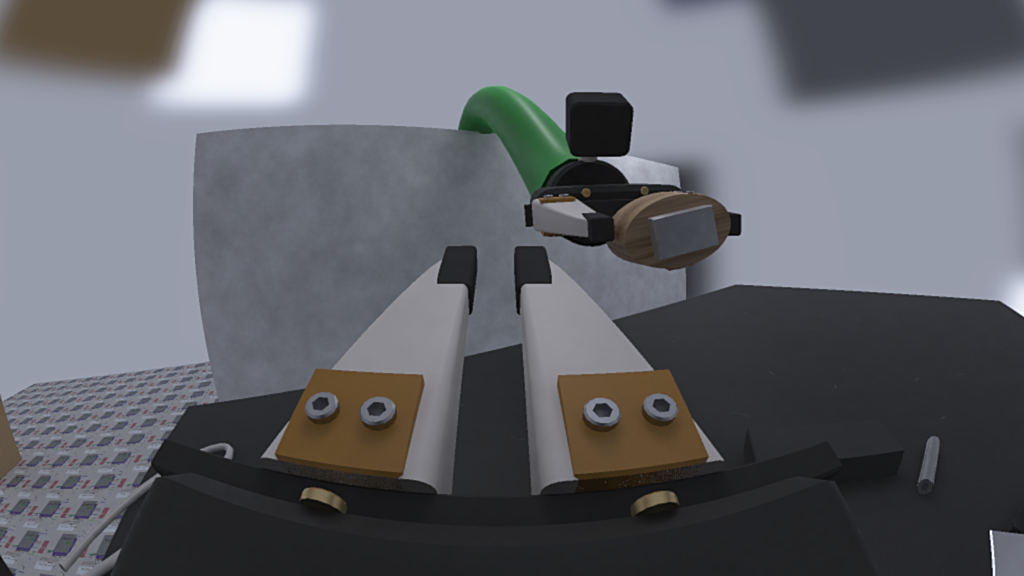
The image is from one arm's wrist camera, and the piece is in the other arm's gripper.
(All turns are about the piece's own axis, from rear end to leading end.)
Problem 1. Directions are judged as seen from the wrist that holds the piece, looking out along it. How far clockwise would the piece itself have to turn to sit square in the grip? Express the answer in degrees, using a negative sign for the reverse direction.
-11

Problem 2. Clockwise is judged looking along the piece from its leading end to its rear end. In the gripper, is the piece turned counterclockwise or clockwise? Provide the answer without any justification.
counterclockwise

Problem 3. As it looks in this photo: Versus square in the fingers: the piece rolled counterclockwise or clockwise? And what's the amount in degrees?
11° counterclockwise

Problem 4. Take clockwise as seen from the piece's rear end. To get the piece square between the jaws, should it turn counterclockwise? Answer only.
yes
